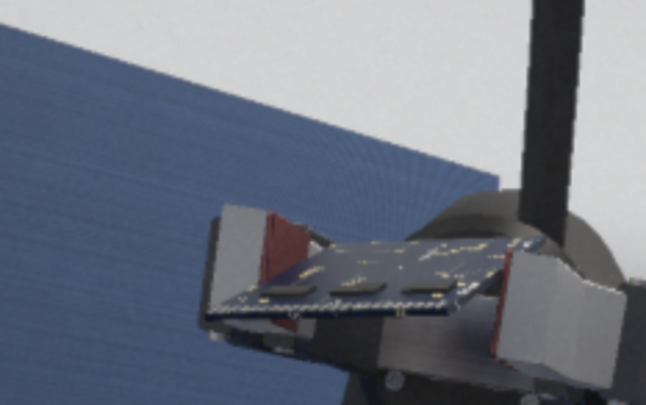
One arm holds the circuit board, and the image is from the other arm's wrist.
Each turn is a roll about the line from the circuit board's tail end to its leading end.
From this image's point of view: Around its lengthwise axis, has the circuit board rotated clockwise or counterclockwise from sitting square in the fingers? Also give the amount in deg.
11.3° counterclockwise
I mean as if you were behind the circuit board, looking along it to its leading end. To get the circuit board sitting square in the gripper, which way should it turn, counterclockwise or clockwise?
counterclockwise
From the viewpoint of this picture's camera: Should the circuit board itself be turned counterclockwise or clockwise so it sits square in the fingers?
clockwise
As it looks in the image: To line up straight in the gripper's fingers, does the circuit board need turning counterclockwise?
no
